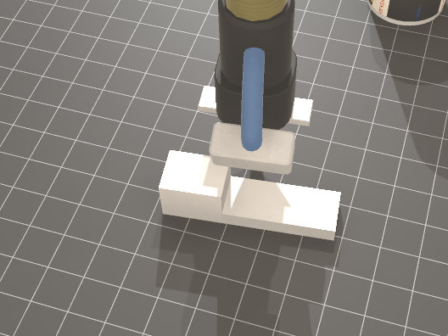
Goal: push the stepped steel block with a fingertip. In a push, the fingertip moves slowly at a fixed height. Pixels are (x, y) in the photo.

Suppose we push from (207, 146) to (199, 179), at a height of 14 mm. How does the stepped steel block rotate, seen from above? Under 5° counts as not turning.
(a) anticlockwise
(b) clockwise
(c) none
a
